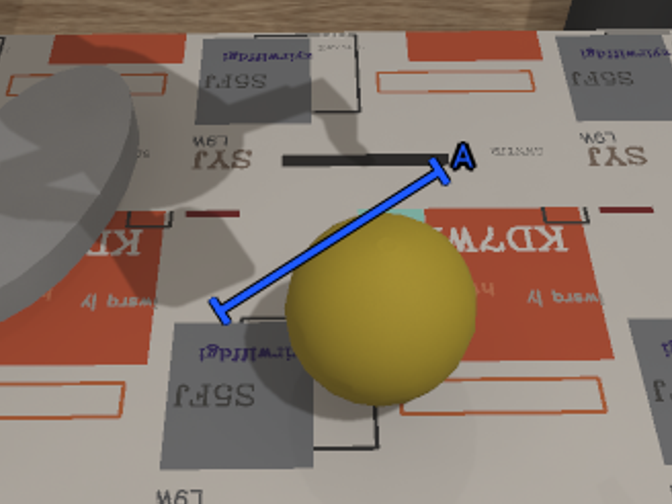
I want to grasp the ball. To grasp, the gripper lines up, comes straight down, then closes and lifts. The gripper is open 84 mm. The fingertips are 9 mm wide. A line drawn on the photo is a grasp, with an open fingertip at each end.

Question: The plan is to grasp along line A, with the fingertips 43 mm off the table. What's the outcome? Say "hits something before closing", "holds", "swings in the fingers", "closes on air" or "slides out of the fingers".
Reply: slides out of the fingers
